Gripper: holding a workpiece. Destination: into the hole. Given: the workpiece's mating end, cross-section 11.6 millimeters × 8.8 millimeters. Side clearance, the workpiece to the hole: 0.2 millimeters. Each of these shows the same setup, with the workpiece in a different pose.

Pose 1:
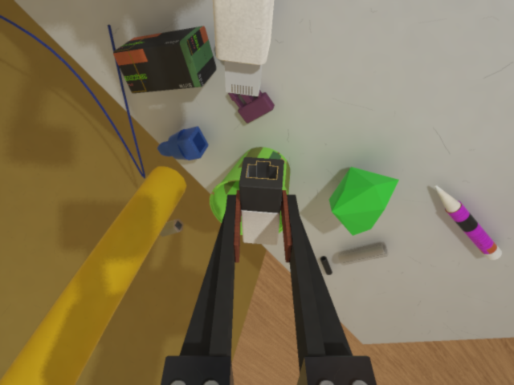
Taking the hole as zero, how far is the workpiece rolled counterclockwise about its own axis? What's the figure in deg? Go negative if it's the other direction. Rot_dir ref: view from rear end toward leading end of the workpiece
-2
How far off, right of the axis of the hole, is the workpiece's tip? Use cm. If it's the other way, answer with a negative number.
-0.66

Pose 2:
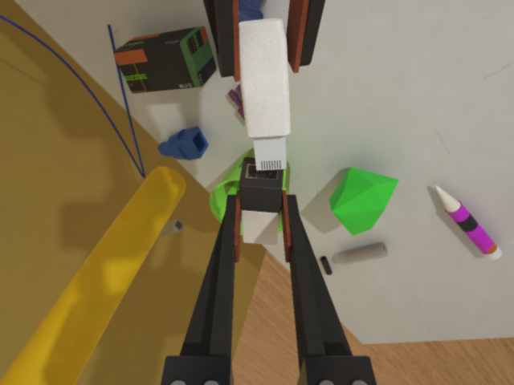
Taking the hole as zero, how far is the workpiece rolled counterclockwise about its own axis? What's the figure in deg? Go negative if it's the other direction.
2
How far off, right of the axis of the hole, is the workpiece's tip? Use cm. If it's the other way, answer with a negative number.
0.38

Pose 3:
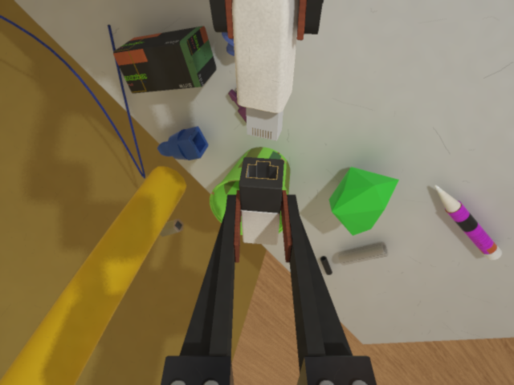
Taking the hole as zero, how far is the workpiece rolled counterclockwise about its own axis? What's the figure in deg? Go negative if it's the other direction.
-13
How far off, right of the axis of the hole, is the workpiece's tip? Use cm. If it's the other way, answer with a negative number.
0.07

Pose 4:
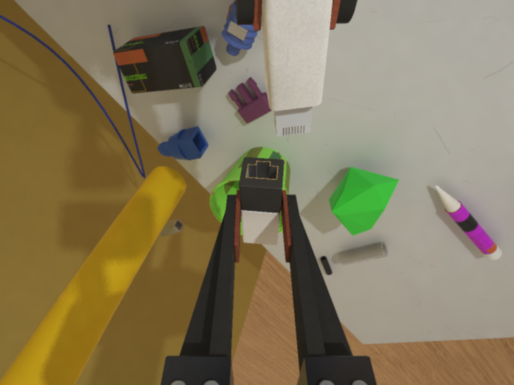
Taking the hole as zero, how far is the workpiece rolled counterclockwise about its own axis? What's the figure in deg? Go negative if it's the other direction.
11
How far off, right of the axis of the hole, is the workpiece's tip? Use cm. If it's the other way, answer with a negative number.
1.03

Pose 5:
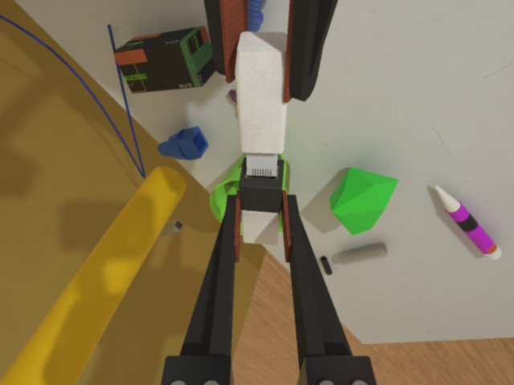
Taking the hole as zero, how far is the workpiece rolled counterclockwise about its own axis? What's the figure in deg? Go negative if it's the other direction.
2
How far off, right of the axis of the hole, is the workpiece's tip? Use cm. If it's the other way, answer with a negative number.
0.00

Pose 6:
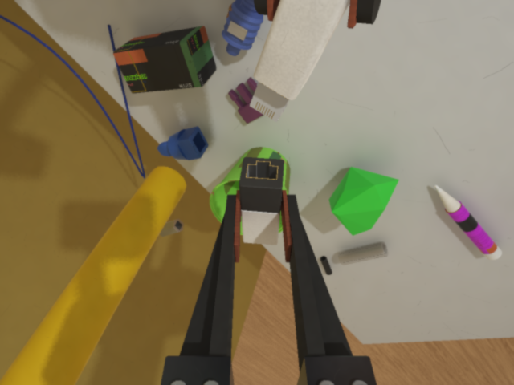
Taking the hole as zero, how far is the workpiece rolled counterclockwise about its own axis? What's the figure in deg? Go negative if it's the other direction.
-19
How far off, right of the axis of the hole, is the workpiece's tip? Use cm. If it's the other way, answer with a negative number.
0.13
